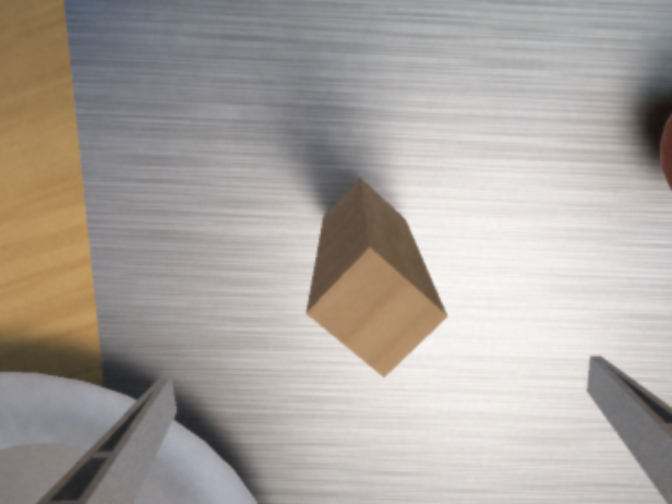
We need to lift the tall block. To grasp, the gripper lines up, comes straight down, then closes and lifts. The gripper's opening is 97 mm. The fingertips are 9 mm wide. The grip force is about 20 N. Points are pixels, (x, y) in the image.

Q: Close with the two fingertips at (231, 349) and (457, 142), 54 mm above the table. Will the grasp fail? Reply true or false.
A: false
